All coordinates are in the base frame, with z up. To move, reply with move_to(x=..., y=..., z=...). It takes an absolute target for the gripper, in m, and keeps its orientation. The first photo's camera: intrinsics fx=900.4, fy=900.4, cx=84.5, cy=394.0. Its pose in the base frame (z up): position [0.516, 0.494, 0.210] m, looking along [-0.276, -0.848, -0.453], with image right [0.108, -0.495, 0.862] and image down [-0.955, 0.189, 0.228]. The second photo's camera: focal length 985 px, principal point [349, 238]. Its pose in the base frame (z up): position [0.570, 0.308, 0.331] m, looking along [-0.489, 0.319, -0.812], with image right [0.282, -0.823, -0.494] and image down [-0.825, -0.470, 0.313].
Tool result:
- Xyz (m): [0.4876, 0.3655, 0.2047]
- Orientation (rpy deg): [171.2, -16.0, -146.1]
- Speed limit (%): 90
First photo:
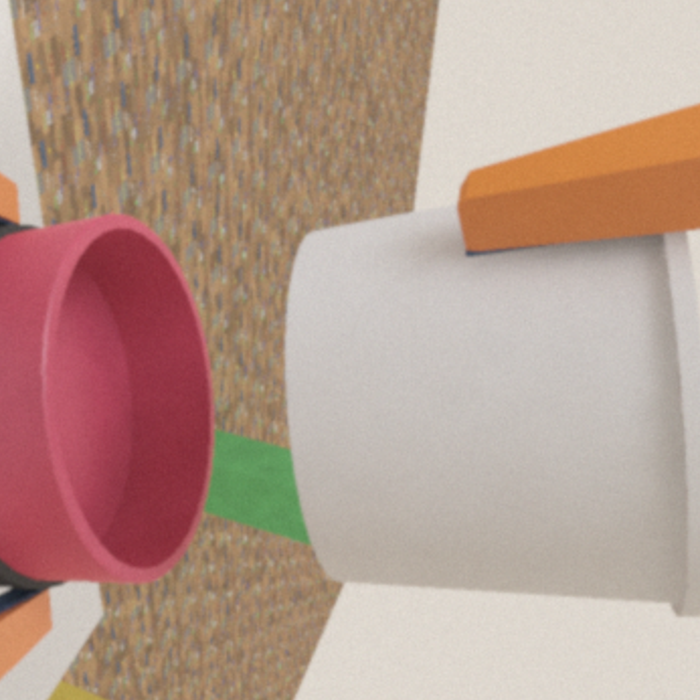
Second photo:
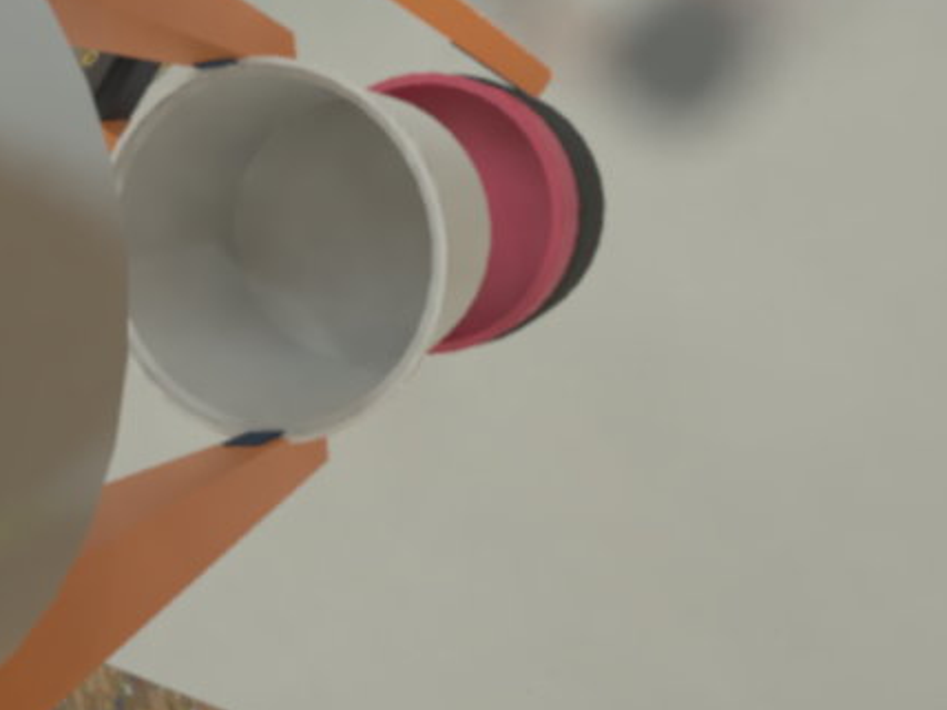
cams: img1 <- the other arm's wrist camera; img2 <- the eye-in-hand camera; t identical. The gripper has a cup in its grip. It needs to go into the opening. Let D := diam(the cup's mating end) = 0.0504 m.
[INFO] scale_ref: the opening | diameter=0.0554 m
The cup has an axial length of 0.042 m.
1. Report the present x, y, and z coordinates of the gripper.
[0.4876, 0.3655, 0.2047]
